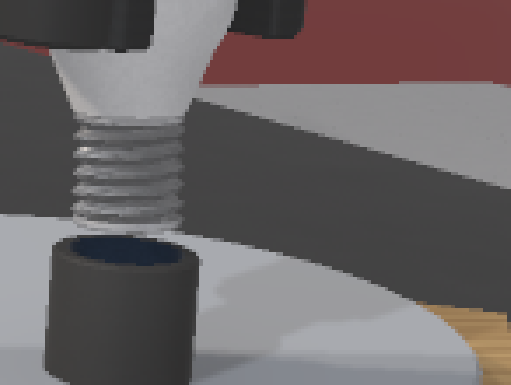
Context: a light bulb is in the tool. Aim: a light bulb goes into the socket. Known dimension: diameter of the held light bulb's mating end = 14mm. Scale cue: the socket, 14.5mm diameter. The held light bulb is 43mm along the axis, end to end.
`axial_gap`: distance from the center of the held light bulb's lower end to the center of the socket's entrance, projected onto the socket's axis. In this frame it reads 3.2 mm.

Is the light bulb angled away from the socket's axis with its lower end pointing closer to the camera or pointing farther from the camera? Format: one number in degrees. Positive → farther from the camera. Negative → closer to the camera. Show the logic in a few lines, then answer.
If it were straight, the light bulb would be seen about 78° from end-on
It's seen about 80° from end-on
Its top leans 80 - 78 = 2° farther from the camera, so its lower end points closer to the camera
Answer: -2
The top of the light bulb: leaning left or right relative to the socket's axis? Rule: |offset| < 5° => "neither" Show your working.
Lower end at (127, 224)
10 mm back along its center line: (129, 143)
If it were straight, that would be at (133, 143)
The difference has a component of 4.3 px left
At about 8.09 px/mm, that's 4.3 / 8.09 = 0.5 mm
Its top leans asin(0.5 / 10) = 3° that way, so its lower end points right
Answer: neither
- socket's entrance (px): (126, 250)
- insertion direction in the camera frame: [-0.07, 1.00, 0.03]
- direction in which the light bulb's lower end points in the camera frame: [-0.02, 1.00, -0.01]
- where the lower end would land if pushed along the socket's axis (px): (125, 249)
